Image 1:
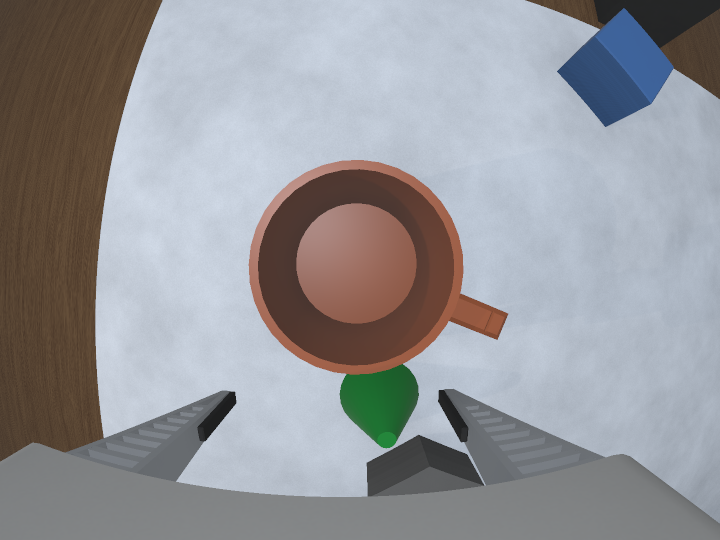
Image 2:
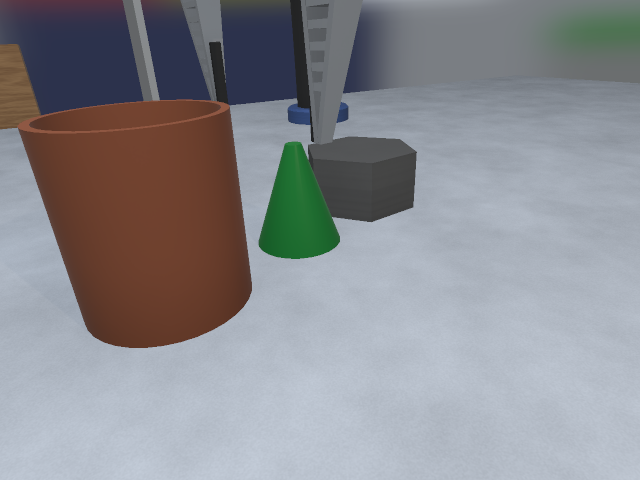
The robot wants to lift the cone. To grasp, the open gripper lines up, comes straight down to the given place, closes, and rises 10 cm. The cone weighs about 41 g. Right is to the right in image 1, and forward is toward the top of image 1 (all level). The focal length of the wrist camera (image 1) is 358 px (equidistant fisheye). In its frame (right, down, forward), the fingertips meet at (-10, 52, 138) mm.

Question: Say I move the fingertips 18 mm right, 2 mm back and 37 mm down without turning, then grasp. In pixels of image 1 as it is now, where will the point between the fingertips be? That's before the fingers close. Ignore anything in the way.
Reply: (374, 374)

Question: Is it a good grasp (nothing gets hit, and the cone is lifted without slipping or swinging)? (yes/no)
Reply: no

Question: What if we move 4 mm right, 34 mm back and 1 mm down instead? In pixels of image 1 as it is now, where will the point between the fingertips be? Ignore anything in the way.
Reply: (345, 467)

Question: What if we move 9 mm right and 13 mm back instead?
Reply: (357, 428)
